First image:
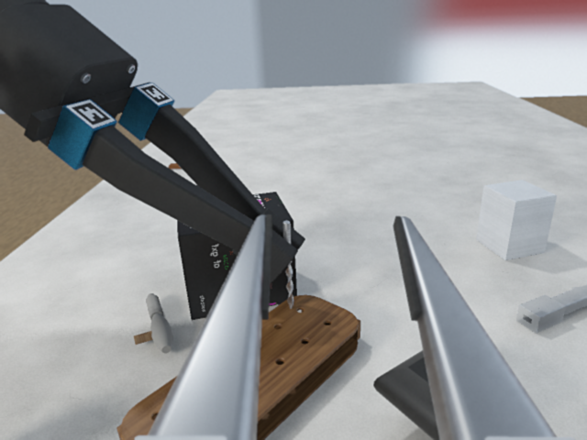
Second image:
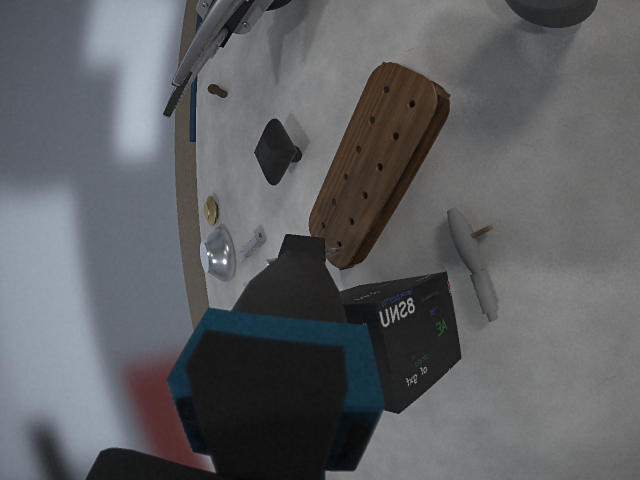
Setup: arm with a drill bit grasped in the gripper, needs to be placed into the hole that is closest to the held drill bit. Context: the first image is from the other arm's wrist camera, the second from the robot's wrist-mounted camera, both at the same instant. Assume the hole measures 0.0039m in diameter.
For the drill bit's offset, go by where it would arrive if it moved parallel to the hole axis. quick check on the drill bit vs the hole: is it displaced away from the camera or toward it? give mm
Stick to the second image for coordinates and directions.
toward the camera, 4.9 mm
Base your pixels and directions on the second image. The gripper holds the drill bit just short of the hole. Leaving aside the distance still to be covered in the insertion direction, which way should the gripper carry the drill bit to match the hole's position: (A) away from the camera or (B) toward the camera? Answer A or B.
A
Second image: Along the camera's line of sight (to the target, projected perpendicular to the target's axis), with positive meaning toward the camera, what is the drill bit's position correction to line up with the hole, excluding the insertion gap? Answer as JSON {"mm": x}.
{"mm": -4.9}
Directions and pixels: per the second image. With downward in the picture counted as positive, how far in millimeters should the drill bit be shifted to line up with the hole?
-2.7 mm
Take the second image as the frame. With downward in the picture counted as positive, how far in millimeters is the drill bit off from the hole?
+2.7 mm
